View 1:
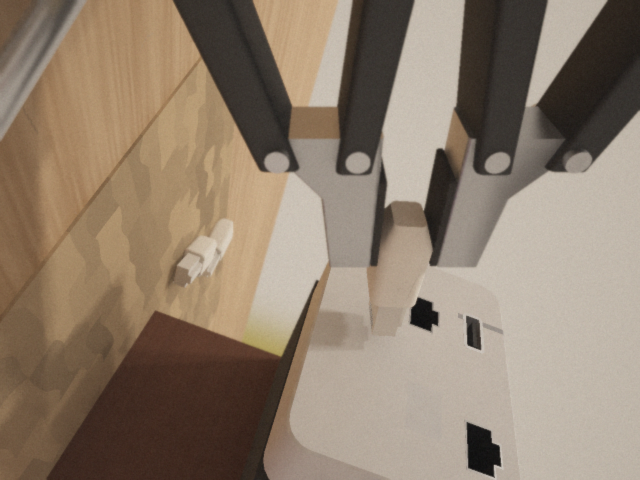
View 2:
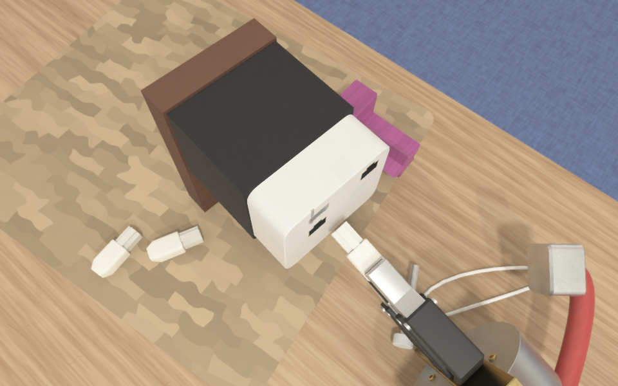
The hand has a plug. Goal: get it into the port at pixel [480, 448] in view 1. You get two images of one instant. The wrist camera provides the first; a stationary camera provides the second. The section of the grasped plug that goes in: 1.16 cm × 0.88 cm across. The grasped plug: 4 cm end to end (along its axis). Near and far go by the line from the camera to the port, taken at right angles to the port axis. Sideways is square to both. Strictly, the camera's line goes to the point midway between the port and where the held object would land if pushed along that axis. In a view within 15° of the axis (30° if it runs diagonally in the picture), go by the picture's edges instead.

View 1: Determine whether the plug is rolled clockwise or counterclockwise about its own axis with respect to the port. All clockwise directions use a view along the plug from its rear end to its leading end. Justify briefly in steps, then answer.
Across its leading end, its midline runs from [366, 319] to [396, 320]
Matched to the port, that would run from [366, 316] to [396, 323]
So it's rolled about 13° counterclockwise
=> Counterclockwise

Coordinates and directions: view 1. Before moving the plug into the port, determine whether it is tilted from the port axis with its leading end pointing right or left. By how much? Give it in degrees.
Right, 11°

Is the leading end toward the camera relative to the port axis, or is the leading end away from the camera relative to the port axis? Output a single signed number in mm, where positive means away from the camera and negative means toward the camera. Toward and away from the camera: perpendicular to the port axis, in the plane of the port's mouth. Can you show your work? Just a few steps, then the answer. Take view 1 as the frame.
View 1: leading end at [381, 319], port at [480, 448]
View 2: leading end at [338, 228], port at [369, 170]
Let g be the gap along the axis, d the offset away from view 1's camera, and s the offset to the right in view 1
s ≈ -41.4 mm
In view 1 it looks -2.4 mm out along the axis: 0.64 g + 0.75 d + 0.19 s = -2.4
In view 2 it looks 9.5 mm out along the axis: 0.97 g - 0.21 d - 0.12 s = 9.5
Solving: g = 5.3 mm, d = 2.8 mm
=> 2.8

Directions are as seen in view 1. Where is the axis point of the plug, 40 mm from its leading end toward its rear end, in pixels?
[408, 214]

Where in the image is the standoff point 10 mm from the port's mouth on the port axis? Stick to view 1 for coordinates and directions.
[501, 434]

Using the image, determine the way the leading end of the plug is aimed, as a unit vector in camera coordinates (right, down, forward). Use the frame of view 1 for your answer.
[-0.06, 0.73, 0.68]

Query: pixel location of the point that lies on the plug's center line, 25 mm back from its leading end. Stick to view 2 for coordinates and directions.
[367, 259]

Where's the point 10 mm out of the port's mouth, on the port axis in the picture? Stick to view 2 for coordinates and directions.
[382, 182]

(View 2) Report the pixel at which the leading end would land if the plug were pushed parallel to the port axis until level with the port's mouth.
[332, 222]

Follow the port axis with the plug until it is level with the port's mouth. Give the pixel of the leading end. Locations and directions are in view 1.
[374, 329]
